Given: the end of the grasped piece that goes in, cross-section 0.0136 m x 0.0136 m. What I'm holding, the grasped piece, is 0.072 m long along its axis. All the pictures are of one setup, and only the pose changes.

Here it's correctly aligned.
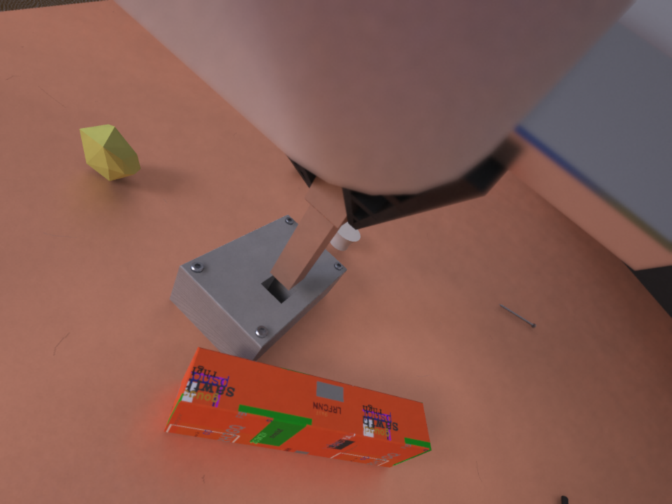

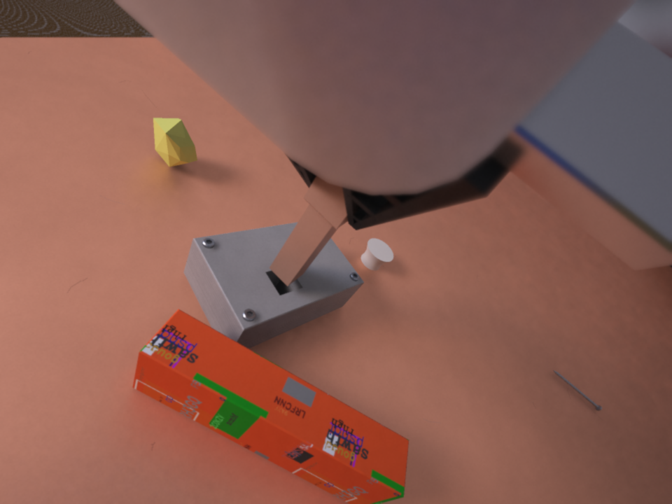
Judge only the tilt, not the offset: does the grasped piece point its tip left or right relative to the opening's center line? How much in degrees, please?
Left, 2°

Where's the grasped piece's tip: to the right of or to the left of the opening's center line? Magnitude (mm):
Left, 1.5 mm

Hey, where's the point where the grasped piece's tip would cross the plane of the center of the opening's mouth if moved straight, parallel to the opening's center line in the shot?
x=283, y=276

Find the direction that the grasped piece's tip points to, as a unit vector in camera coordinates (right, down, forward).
[-0.49, 0.60, 0.64]

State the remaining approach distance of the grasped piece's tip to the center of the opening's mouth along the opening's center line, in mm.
4.8 mm

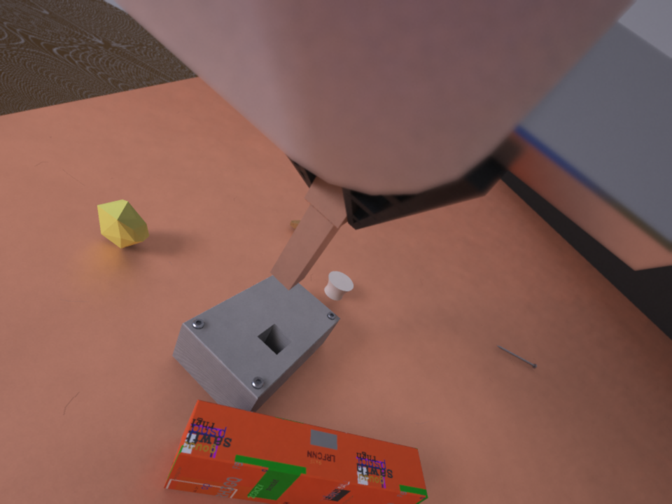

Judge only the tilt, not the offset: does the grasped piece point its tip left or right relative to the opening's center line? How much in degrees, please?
Left, 5°

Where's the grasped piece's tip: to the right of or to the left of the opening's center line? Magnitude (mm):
Left, 10.7 mm

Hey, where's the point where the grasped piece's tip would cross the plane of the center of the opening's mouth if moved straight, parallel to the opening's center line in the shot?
x=262, y=325

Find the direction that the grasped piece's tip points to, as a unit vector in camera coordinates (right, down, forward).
[-0.48, 0.64, 0.60]

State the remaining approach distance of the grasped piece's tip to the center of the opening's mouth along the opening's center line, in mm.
41.3 mm

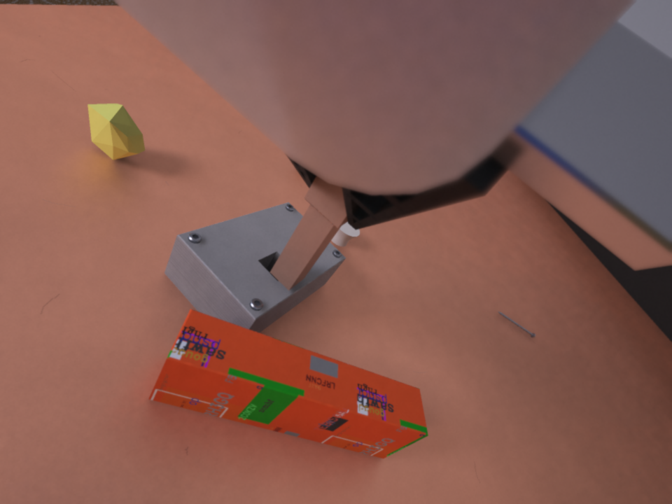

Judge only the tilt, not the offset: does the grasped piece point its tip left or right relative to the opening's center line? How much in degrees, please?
Right, 1°

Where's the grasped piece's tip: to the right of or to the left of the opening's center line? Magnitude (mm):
Right, 7.3 mm

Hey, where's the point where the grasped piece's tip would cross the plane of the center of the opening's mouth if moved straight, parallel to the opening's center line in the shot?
x=285, y=277

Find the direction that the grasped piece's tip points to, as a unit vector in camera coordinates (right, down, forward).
[-0.48, 0.64, 0.60]

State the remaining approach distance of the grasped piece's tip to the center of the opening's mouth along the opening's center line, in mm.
1.6 mm

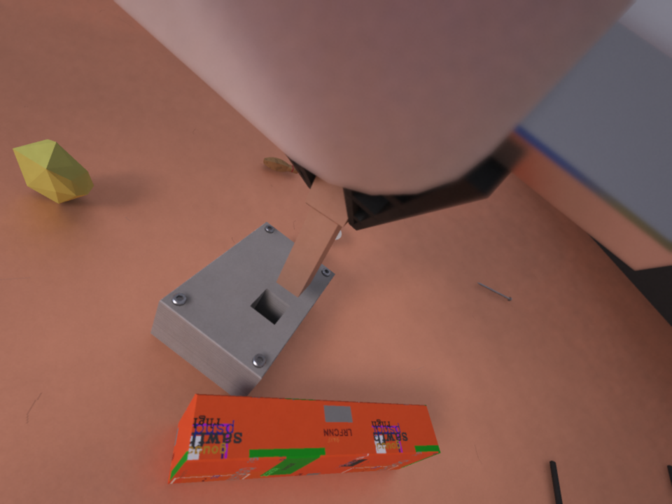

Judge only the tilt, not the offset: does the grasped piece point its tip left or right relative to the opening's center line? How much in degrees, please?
Right, 5°

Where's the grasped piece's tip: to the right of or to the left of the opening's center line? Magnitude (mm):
Right, 3.3 mm

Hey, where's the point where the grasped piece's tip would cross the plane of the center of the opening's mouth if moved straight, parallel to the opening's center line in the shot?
x=284, y=295

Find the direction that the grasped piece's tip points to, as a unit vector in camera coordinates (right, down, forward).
[-0.41, 0.71, 0.57]

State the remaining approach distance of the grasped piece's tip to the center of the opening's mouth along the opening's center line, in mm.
11.6 mm

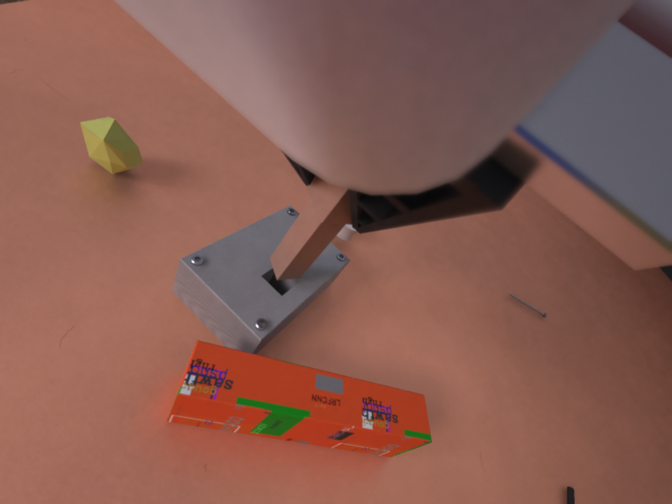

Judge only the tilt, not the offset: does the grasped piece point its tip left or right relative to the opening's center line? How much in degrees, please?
Left, 4°

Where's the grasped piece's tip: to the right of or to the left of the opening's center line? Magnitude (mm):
Left, 1.2 mm

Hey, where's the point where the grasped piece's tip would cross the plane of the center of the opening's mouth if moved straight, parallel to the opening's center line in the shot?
x=280, y=275

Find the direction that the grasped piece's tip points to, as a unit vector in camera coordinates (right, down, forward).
[-0.51, 0.56, 0.65]

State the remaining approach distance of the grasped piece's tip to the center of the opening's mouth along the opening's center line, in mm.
6.7 mm
